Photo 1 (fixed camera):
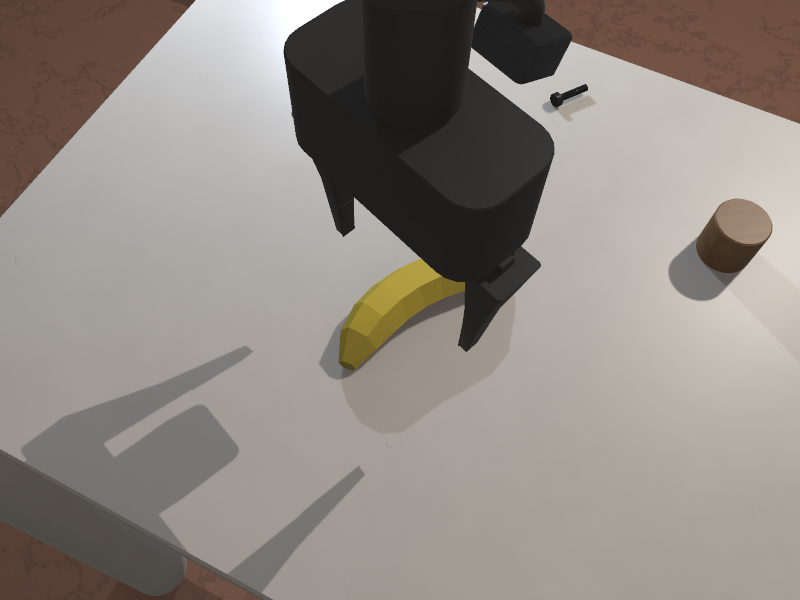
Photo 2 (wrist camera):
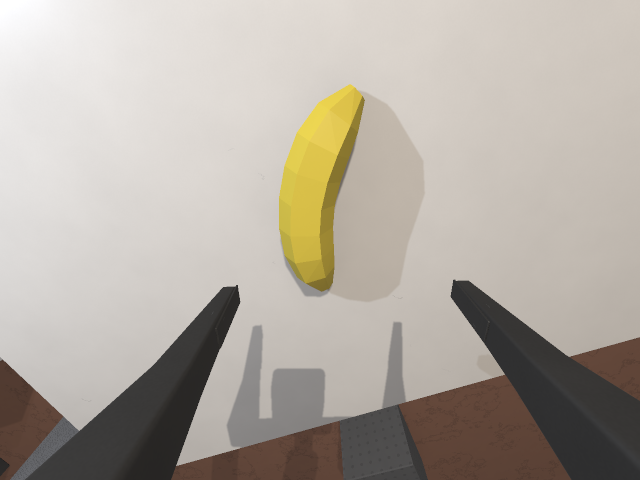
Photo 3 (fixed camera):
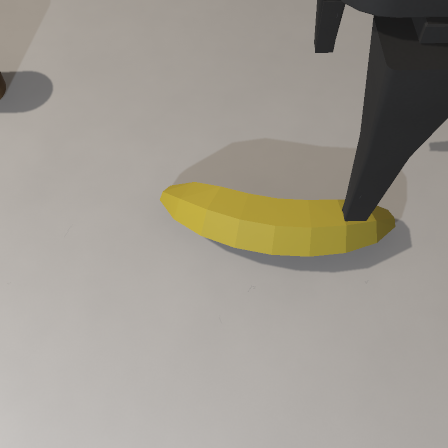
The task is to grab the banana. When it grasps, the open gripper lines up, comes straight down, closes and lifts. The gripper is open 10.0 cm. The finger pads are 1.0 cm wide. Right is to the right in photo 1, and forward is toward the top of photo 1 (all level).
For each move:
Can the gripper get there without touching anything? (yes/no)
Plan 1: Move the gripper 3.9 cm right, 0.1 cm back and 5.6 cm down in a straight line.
no
